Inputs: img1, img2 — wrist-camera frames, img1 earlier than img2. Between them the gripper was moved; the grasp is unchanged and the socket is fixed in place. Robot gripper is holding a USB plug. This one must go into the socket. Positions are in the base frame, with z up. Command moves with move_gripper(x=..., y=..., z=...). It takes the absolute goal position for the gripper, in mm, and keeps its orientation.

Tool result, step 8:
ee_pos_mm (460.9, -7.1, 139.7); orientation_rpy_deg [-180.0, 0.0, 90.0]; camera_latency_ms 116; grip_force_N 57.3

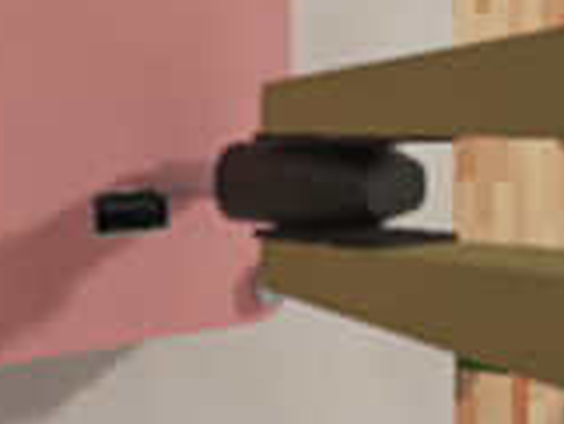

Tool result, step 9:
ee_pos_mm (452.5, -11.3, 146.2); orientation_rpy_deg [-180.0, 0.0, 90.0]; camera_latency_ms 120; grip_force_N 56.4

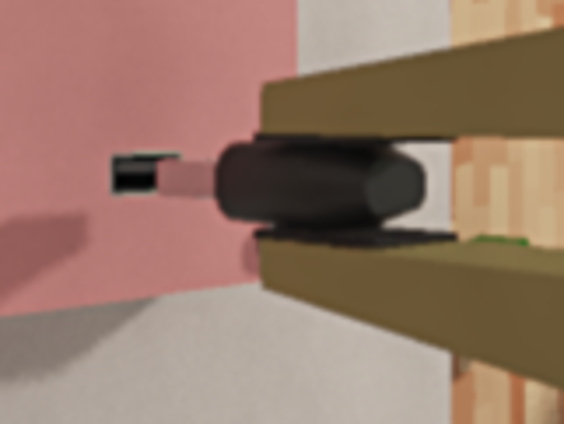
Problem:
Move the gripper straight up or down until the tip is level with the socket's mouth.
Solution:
move_gripper(x=452.5, y=-11.3, z=137.8)

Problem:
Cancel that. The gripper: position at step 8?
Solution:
(460.9, -7.1, 139.7)

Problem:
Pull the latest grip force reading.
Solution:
56.4 N

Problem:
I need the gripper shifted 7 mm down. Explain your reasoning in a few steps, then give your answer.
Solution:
Now at (452.5, -11.3, 146.2)
Move by (0.0, 0.0, -7.0)
x: 452.5 + 0.0 = 452.5
y: -11.3 + 0.0 = -11.3
z: 146.2 - 7.0 = 139.2
Answer: move_gripper(x=452.5, y=-11.3, z=139.2)
